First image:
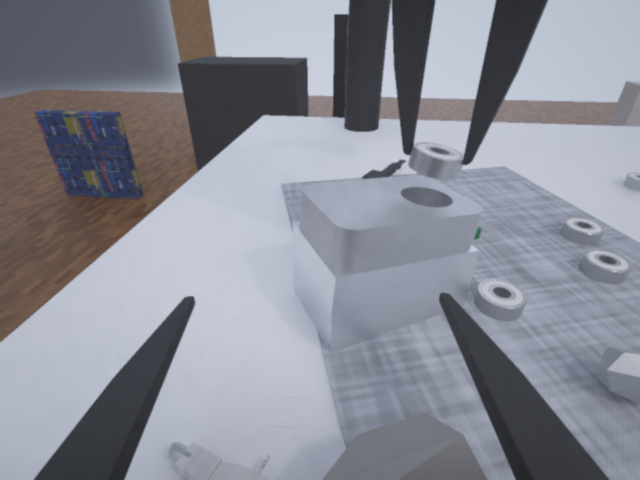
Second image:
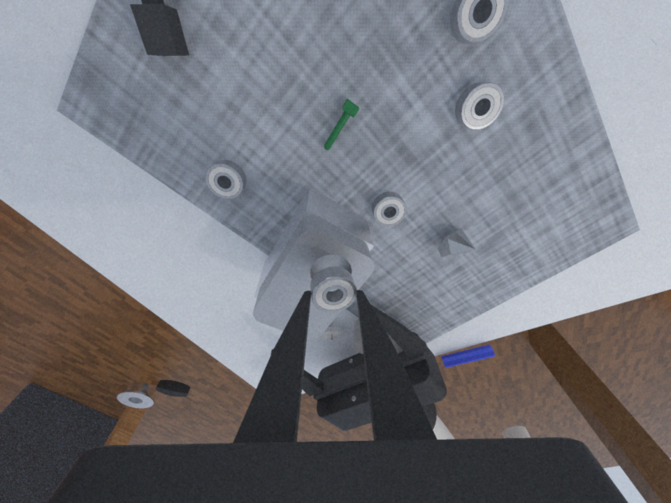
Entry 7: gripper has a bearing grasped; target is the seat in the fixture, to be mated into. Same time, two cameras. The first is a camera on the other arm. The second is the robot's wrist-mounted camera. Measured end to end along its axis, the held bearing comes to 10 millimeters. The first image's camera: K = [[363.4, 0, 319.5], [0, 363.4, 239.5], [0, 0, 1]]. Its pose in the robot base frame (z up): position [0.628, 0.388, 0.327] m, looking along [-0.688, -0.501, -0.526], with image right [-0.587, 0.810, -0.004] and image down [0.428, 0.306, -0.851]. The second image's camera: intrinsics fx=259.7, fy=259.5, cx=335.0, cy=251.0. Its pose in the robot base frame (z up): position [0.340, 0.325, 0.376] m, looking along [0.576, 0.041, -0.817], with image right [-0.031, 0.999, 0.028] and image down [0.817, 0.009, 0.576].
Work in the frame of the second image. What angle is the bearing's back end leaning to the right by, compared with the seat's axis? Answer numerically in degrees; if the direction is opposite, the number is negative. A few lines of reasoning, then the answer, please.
Leading end at (332, 284)
10 mm back along its center line: (334, 295)
If it were straight, that would be at (333, 295)
The difference has a component of 1.6 px to the right
At about 1.74 px/mm, that's 1.6 / 1.74 = 0.9 mm
Its back end leans asin(0.9 / 10) = 5° that way, so its leading end points to the left
Answer: 5
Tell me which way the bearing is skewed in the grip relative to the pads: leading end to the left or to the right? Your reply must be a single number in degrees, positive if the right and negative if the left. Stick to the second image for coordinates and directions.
-9
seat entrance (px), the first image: (426, 196)
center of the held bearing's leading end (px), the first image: (433, 169)
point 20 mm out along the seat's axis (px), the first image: (435, 160)
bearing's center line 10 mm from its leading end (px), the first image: (439, 150)
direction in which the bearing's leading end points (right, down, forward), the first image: [-0.16, 0.83, 0.53]
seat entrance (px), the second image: (331, 272)
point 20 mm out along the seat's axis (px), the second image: (333, 292)
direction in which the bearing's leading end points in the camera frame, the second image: [-0.17, -0.50, 0.85]
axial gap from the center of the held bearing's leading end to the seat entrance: 14.7 mm
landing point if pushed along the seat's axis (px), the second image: (330, 271)
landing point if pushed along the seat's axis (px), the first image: (426, 195)
